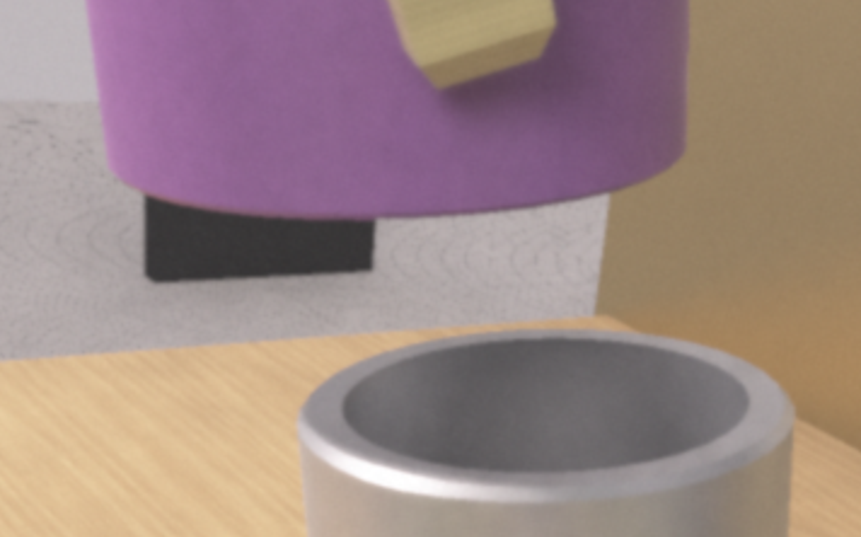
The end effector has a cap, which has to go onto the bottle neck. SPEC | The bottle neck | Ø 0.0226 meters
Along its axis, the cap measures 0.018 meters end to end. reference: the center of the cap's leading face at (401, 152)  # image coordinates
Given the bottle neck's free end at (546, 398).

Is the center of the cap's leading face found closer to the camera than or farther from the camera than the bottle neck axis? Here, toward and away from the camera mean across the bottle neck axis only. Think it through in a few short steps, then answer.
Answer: Leading end at (401, 152), bottle neck at (546, 398)
Gap along the axis ≈ 9.9 mm
Pushed straight on, it lands at (413, 361)
Its miss has a component of 41.2 px farther from the camera
Scale that way ≈ 6.79 px/mm
Offset = 41.2 / 6.79 = 6.1 mm
Answer: Farther

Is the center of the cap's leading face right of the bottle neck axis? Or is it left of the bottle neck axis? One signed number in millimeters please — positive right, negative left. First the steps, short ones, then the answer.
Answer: Leading end at (401, 152), bottle neck at (546, 398)
Gap along the axis ≈ 9.9 mm
Pushed straight on, it lands at (413, 361)
Its miss has a component of 130.8 px left
Scale that way ≈ 21.31 px/mm
Offset = 130.8 / 21.31 = 6.1 mm
Answer: -6.1

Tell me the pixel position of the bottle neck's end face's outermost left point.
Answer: (307, 406)

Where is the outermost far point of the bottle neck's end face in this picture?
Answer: (536, 328)

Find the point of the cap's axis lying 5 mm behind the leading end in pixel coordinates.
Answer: (394, 36)

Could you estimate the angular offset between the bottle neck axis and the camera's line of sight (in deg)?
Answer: 71

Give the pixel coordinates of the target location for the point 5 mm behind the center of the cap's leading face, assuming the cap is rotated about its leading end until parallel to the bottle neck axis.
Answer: (394, 36)
